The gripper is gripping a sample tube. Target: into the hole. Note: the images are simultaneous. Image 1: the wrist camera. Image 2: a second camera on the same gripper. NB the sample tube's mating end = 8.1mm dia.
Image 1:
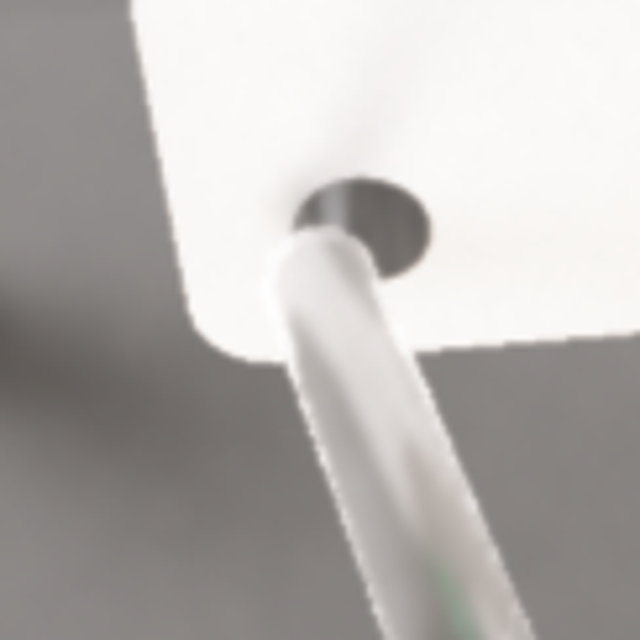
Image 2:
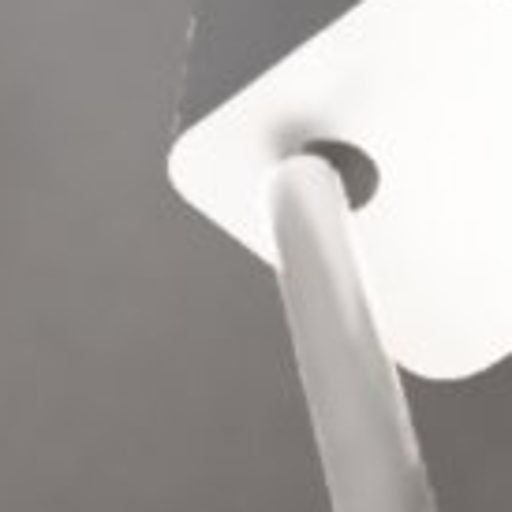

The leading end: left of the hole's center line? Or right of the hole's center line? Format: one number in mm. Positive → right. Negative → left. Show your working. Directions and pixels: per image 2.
Leading end at (296, 180), hole at (328, 179)
Gap along the axis ≈ 2.7 mm
Pushed straight in, it lands at (297, 162)
Its miss has a component of 31.3 px left
Scale that way ≈ 10.01 px/mm
Offset = 31.3 / 10.01 = 3.1 mm
=> -3.1
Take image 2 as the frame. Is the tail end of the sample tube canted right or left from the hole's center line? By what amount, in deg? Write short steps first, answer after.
Leading end at (296, 180)
30 mm back along its center line: (369, 451)
If it were straight, that would be at (284, 422)
The difference has a component of 86.9 px right
At about 11.96 px/mm, that's 86.9 / 11.96 = 7.3 mm
Its tail end leans asin(7.3 / 30) = 14° that way, so its leading end points left
=> 14° right
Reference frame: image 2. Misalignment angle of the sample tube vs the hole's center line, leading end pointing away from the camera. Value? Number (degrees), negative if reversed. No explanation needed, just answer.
-10
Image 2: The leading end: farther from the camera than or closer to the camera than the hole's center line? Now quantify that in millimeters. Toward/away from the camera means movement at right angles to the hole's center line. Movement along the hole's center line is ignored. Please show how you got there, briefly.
Image 2: leading end at (296, 180), hole at (328, 179)
Image 1: leading end at (313, 268), hole at (362, 231)
Let g be the gap along the axis, d the offset away from image 2's camera, and s the offset to the right in image 2
s ≈ -3.1 mm
In image 2 it looks 0.2 mm out along the axis: 0.66 g + 0.75 d + 0.01 s = 0.2
In image 1 it looks -3.5 mm across the axis (right is positive): 0.8 d + 0.61 s = -3.5
Solving: g = 2.6 mm, d = -2.0 mm
=> 2.0 mm closer
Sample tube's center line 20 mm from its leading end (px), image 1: (385, 452)
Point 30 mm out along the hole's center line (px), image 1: (351, 560)
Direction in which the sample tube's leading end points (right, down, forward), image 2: [-0.26, -0.64, 0.72]
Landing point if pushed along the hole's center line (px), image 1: (315, 243)
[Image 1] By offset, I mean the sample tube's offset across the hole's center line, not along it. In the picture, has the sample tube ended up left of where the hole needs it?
Yes
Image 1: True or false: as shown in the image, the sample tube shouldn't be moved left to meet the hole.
True
